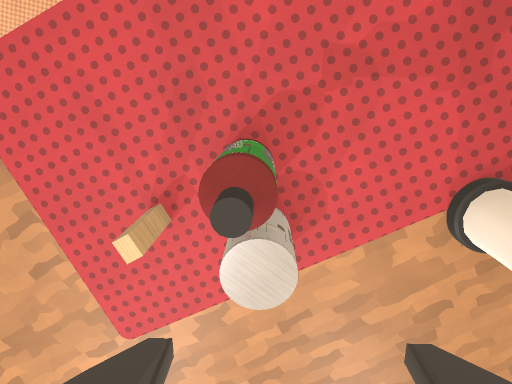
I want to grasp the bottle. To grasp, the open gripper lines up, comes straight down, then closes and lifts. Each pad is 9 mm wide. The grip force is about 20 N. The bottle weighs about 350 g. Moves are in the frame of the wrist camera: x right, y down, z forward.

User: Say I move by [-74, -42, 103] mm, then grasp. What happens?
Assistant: A finger hits the bottle on the way in.

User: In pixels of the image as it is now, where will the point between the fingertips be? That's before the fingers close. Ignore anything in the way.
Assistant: [172, 223]

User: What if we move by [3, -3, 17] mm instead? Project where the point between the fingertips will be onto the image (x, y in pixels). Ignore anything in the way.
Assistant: [291, 324]

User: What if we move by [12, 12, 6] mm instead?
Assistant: [315, 371]
